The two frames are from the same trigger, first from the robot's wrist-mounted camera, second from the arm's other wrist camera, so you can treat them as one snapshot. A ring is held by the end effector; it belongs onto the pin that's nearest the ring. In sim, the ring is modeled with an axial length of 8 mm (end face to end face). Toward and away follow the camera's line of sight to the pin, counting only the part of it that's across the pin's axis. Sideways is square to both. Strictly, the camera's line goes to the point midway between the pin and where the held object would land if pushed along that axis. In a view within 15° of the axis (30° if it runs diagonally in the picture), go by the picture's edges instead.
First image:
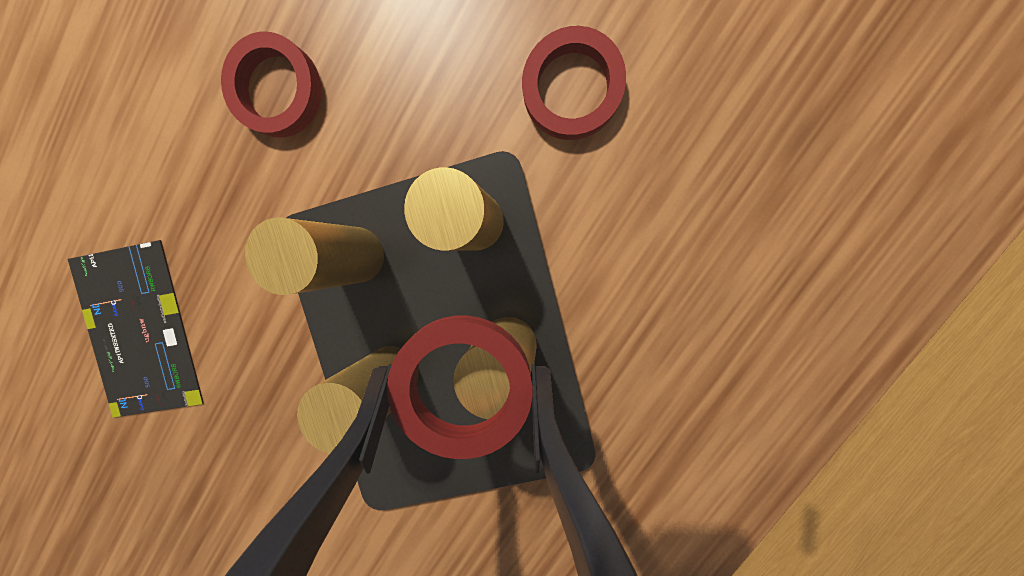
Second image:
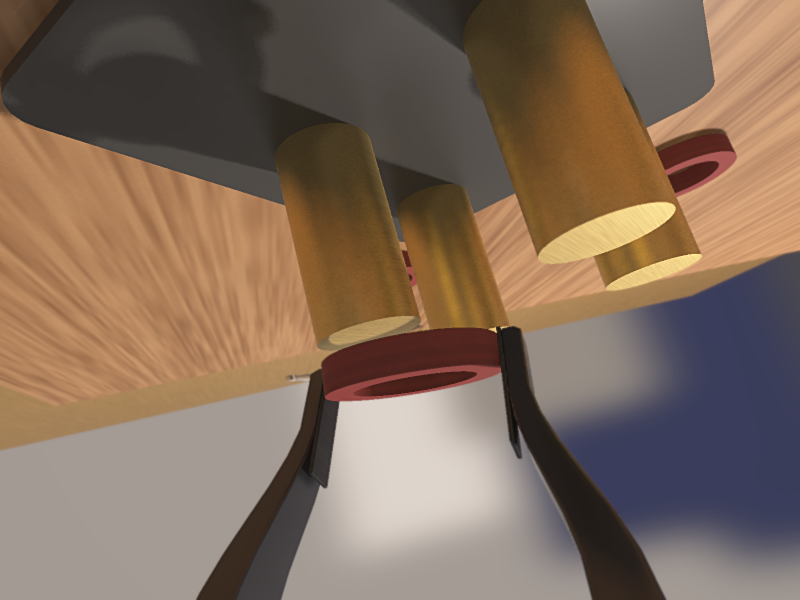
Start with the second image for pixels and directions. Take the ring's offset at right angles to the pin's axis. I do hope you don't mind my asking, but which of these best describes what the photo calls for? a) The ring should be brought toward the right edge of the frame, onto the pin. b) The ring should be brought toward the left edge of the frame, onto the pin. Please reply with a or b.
b
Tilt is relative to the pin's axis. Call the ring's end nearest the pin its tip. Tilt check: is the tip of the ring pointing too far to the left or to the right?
right
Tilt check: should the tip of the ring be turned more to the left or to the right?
left
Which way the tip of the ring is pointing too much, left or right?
It points too much to the right.
